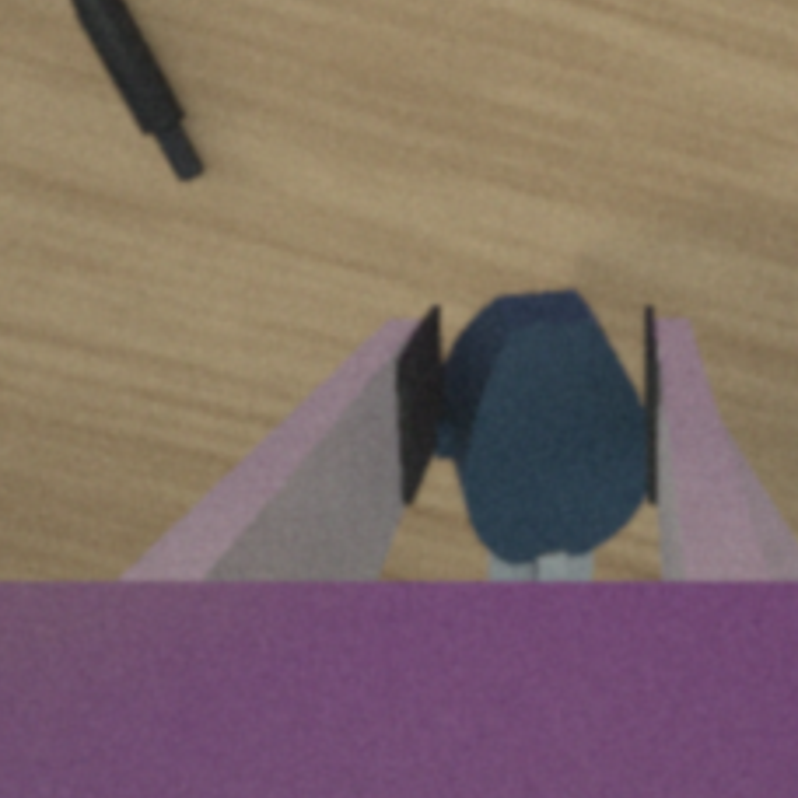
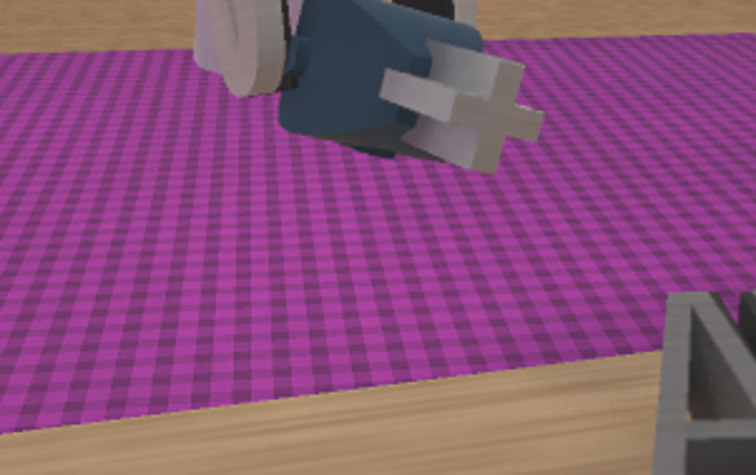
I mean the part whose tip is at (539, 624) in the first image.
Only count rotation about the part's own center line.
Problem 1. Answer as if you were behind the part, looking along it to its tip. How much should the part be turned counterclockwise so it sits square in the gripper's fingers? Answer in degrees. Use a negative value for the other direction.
-16
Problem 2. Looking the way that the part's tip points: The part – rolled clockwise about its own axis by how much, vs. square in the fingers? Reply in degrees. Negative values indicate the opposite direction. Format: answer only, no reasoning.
-16
